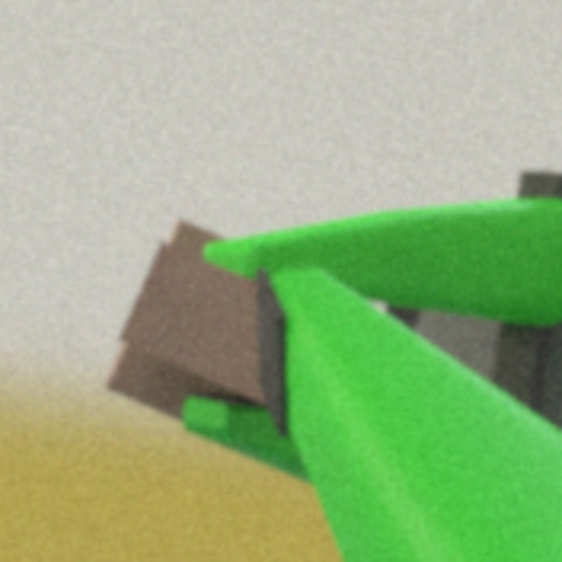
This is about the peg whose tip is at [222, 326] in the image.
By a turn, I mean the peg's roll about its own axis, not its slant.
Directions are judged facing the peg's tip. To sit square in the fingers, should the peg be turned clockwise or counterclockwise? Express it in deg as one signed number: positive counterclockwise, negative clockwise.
16
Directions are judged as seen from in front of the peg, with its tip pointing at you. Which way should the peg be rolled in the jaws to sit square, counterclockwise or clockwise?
counterclockwise
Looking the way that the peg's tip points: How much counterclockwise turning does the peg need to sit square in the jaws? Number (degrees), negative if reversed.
-16
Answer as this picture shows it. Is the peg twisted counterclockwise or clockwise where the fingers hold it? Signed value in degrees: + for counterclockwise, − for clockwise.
-16
